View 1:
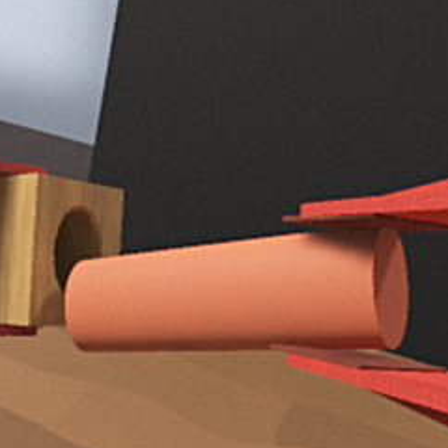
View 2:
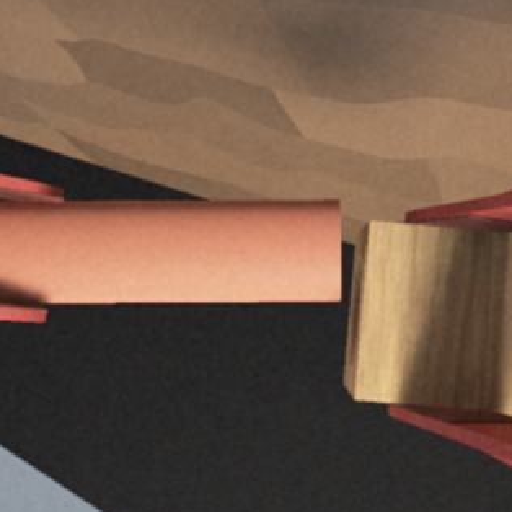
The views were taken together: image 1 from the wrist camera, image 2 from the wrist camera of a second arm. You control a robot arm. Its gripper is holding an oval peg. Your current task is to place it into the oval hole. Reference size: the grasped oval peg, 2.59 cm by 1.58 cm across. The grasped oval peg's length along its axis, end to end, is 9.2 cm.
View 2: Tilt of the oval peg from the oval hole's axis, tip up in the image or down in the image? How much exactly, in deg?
up, 5.3°
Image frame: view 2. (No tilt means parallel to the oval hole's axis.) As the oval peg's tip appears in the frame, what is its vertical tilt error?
Tip tilted up
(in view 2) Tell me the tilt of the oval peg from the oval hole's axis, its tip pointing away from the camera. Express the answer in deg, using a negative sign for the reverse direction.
-1.9
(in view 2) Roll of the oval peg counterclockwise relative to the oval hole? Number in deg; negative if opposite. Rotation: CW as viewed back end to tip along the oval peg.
0.0
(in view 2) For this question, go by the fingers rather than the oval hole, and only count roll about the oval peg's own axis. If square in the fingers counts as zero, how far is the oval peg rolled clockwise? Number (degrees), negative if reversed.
0.2
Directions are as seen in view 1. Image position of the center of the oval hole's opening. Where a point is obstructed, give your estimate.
[78, 254]
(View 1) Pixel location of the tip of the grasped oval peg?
[86, 306]
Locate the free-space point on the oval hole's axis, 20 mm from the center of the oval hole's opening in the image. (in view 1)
[126, 254]
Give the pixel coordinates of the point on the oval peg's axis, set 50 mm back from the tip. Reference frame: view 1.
[228, 296]
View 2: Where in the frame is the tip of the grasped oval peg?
[339, 249]
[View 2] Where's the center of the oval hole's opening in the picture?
[355, 309]
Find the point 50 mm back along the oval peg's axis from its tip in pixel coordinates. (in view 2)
[144, 251]
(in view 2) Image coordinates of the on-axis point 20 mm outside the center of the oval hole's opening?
[277, 302]
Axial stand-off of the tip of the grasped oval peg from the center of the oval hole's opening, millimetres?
5.4 mm
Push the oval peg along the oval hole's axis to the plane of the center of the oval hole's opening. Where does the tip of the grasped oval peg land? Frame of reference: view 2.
[360, 251]
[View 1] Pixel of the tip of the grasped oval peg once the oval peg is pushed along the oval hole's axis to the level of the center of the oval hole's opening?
[74, 305]
